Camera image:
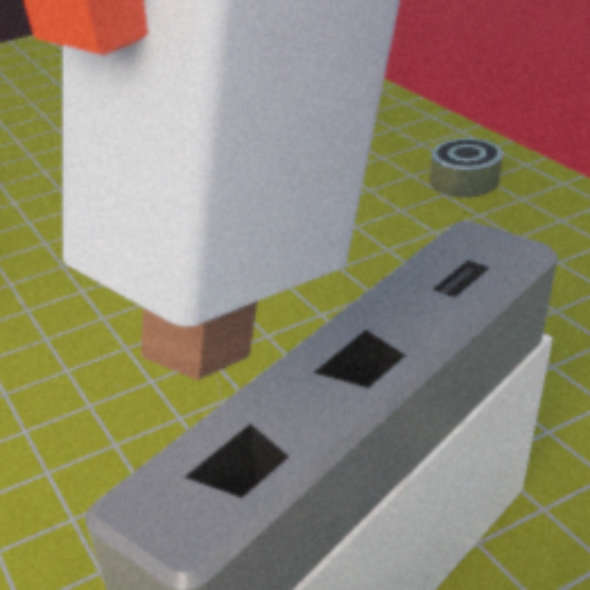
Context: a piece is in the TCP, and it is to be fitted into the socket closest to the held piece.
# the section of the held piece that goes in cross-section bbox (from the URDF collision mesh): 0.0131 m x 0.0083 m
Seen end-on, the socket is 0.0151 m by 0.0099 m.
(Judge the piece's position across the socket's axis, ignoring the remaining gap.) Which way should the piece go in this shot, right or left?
It should go right.
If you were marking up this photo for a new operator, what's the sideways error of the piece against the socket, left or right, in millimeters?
Left, 3.7 mm
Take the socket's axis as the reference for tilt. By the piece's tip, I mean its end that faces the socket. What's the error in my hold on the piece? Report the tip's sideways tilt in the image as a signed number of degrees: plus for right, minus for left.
-12.3°
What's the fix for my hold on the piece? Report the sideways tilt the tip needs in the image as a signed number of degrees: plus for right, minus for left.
12.3°
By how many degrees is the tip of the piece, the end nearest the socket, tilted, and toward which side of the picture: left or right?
12.3° to the left
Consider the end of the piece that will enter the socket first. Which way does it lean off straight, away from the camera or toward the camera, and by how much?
Toward the camera, 6.5°
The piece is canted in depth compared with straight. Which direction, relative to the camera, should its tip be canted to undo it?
Away from the camera
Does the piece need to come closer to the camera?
No.
